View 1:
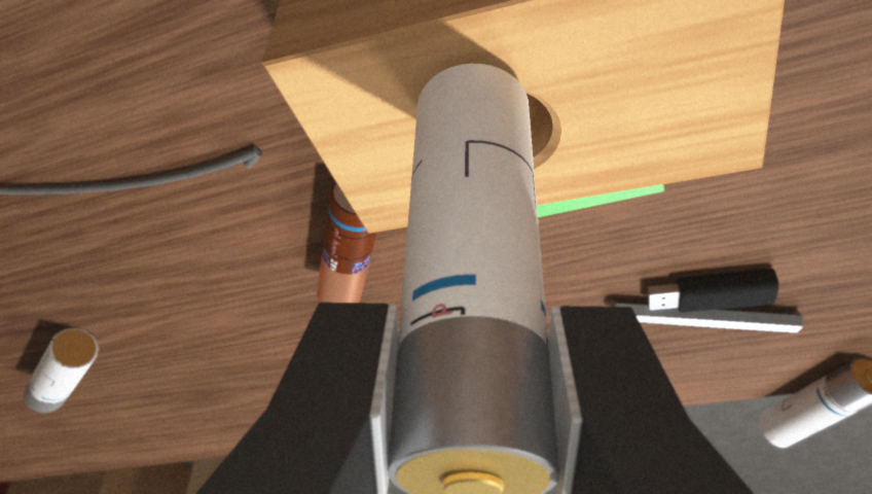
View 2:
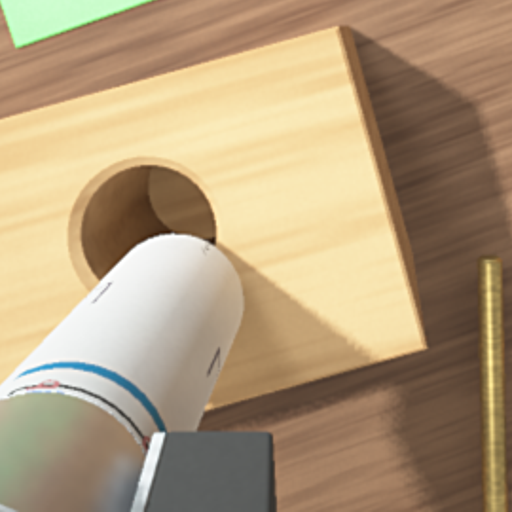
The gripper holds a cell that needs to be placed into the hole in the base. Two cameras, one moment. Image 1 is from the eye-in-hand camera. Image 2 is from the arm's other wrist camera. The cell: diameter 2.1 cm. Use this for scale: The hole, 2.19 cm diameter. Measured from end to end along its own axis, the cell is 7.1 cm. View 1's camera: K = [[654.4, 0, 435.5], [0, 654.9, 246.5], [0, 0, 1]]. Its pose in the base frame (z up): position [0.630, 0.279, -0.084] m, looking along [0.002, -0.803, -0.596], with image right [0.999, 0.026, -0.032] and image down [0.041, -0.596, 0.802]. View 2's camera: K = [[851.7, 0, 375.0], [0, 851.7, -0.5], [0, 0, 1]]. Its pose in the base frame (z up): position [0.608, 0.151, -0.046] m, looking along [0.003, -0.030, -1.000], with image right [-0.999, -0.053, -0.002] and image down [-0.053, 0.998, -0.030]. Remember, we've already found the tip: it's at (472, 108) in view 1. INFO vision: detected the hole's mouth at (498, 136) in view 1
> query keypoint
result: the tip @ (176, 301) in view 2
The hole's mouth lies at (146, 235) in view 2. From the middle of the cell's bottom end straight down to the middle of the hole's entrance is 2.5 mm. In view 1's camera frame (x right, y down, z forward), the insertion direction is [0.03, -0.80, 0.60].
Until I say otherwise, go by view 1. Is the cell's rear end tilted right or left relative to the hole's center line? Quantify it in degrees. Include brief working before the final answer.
Tip at (472, 108)
50 mm back along its center line: (472, 338)
If it were straight, that would be at (473, 344)
The difference has a component of 0.1 px left
At about 7.01 px/mm, that's 0.1 / 7.01 = 0.0 mm
Its rear end leans asin(0.0 / 50) = 0° that way
So: 0°
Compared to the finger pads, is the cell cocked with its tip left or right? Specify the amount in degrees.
0°
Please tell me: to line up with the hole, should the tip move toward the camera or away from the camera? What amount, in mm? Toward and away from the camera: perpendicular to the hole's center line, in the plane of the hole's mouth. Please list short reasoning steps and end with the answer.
View 1: tip at (472, 108), hole at (498, 136)
View 2: tip at (176, 301), hole at (146, 235)
Let g be the gap along the axis, d the offset away from view 1's camera, and s the offset to the right in view 1
s ≈ -5.0 mm
In view 1 it looks -5.4 mm out along the axis: 0.69 g + 0.72 d + 0.02 s = -5.4
In view 2 it looks 3.1 mm out along the axis: 0.34 g - 0.6 d + 0.73 s = 3.1
Solving: g = 2.6 mm, d = -9.8 mm
So: away, 9.8 mm
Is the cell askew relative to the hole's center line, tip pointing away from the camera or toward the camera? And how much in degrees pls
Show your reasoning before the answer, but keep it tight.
If it were straight, the cell would be seen about 41° from end-on
It's seen about 40° from end-on
Its rear end leans 41 - 40 = 1° toward the camera, so its tip points away from the camera
So: away, 1°
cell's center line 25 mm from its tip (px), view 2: (129, 372)
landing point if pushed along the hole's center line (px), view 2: (180, 296)
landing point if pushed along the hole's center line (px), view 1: (472, 99)
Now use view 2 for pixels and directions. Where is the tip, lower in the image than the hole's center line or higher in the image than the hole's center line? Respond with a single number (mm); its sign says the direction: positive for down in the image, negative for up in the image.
9.5
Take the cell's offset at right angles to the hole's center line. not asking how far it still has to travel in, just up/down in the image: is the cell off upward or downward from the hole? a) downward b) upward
a
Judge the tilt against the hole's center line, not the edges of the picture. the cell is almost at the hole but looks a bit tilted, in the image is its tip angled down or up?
its tip is angled up.
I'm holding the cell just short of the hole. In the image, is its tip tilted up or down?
Up
